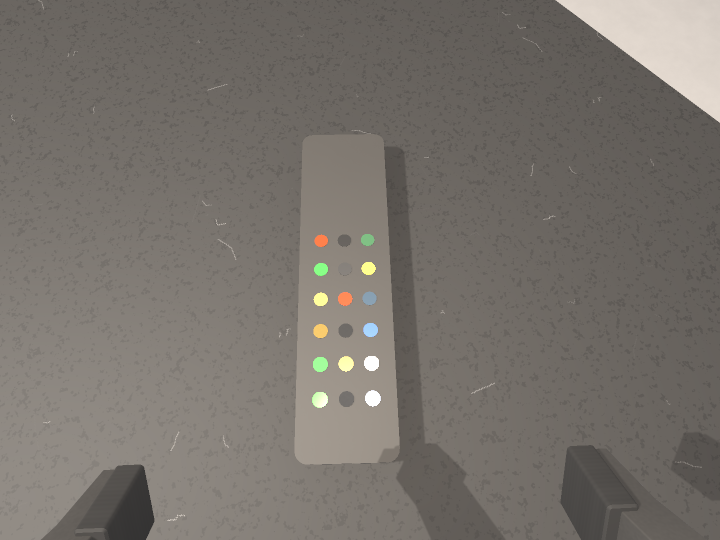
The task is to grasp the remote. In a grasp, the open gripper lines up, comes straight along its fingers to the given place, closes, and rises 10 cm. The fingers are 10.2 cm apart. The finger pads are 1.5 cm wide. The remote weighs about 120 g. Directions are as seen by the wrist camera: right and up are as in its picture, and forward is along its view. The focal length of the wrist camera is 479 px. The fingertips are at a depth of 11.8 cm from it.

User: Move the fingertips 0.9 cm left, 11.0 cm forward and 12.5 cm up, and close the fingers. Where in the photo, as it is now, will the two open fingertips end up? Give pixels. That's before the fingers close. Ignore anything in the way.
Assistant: [232, 122] and [446, 115]

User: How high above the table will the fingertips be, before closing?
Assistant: 5.9 cm

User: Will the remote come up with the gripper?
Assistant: No.

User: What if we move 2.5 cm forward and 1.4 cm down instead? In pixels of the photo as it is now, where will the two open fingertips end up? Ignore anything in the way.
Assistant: [187, 502] and [527, 486]
